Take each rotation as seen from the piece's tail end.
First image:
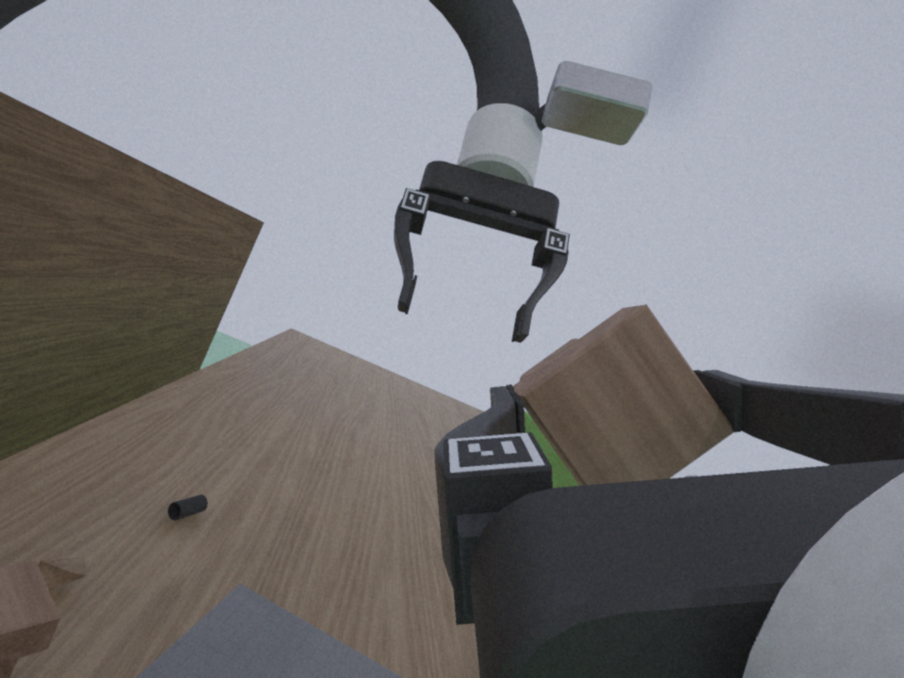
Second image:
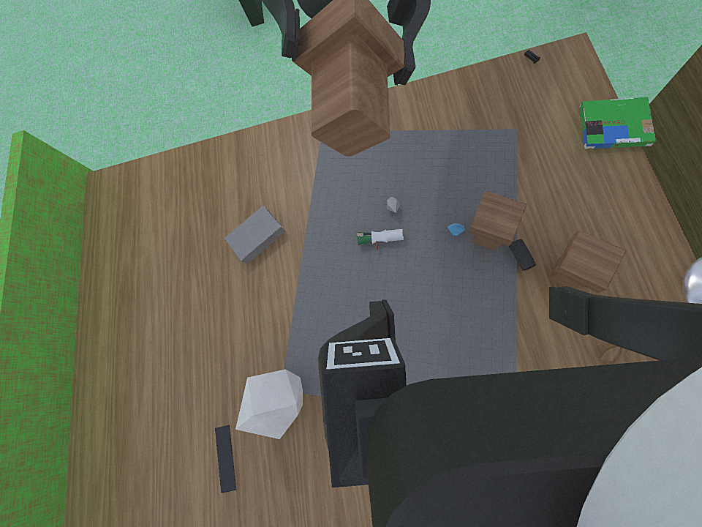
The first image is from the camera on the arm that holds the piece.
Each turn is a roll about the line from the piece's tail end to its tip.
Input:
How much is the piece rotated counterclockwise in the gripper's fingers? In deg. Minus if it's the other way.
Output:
+31.0
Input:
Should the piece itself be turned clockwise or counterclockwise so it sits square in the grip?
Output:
Clockwise
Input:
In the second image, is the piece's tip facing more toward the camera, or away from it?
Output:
Toward
